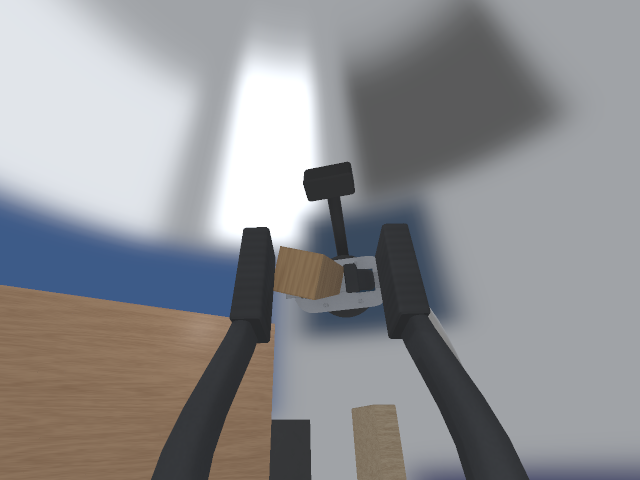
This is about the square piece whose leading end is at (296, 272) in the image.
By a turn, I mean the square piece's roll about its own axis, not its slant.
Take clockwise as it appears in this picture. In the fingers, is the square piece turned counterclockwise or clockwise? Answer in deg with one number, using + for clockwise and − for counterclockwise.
+19
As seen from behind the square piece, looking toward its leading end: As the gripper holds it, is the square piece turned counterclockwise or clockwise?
counterclockwise
